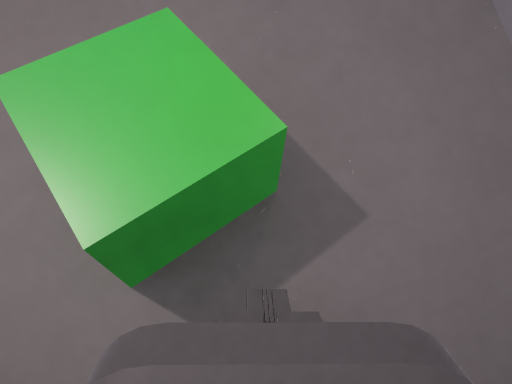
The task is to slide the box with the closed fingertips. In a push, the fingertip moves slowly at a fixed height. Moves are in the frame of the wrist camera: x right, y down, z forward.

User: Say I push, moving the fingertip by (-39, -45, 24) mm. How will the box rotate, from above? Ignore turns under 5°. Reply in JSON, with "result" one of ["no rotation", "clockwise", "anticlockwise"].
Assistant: {"result": "no rotation"}
